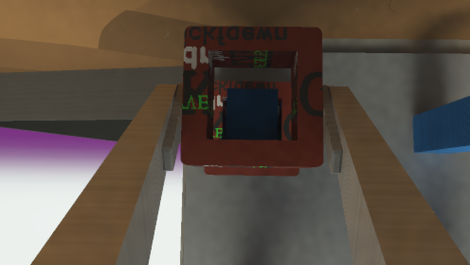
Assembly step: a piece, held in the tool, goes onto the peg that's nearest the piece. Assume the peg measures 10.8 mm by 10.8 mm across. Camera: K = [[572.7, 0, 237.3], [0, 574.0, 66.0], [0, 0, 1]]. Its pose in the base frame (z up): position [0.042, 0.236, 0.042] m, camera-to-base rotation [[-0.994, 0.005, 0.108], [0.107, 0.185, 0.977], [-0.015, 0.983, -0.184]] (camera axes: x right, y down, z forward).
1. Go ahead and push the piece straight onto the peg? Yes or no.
Yes. It's lined up and straight, so guide it straight on.
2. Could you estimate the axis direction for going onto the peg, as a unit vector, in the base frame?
[0.08, 1.00, 0.00]
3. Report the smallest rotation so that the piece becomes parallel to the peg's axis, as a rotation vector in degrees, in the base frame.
[0, 0, 0]
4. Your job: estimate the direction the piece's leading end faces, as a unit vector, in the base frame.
[0.08, 1.00, 0.00]
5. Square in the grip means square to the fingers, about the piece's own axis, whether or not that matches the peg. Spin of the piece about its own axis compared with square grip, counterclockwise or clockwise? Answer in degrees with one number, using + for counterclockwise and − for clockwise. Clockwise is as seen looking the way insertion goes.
0.0
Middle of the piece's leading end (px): (252, 106)
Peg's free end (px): (252, 114)
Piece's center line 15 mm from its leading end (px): (252, 96)
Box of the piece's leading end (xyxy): [190, 46, 313, 168]
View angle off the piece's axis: 6.9°
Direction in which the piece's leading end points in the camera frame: [0.02, 0.19, 0.98]
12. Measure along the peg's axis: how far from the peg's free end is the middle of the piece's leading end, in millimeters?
Can't tell exactly when looking along the axis: about 0 to 11 mm. A look from the side would settle it.
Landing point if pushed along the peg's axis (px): (252, 106)
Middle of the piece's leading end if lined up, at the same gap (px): (252, 114)
